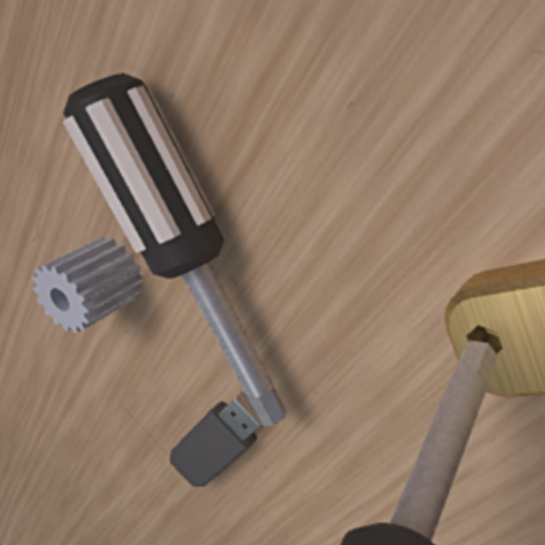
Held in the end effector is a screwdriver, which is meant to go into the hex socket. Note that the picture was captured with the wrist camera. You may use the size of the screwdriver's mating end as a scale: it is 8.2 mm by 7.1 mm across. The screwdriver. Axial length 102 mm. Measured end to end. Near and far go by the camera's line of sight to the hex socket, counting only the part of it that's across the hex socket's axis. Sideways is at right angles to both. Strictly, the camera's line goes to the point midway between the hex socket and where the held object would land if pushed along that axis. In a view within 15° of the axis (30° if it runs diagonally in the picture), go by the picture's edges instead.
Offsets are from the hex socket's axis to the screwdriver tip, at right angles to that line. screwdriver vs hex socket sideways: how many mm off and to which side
0.6 mm, right

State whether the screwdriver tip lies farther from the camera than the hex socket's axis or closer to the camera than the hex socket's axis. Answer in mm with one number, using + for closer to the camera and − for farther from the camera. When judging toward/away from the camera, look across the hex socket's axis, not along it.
-0.6

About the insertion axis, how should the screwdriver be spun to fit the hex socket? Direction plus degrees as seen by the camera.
CW 11.0°

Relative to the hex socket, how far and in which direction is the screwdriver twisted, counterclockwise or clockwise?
It's twisted 11.0° counterclockwise.

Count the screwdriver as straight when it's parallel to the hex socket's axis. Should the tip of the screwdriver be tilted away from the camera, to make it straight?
Yes

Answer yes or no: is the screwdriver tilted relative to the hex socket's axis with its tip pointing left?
Yes
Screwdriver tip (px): (481, 351)
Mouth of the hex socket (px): (484, 342)
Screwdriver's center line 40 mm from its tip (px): (423, 498)
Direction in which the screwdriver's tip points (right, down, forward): [0.36, -0.66, 0.66]
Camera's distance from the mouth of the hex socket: 16.2 cm
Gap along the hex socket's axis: 3.0 mm
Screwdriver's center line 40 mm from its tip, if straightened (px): (404, 460)
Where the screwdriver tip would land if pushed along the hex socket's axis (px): (485, 345)
